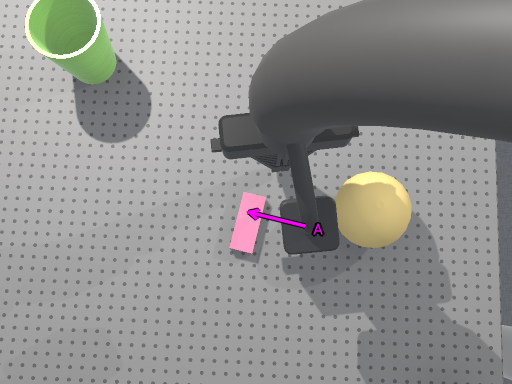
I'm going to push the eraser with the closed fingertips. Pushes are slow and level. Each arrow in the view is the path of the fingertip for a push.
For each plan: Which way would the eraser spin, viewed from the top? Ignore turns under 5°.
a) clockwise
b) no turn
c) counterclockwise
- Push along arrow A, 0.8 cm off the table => c
